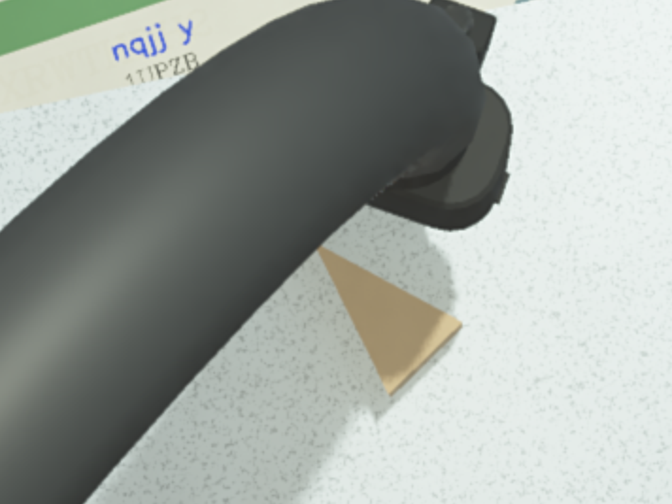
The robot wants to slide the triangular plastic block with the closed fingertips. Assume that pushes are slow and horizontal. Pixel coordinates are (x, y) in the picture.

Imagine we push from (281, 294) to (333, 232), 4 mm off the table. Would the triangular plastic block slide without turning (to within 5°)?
No
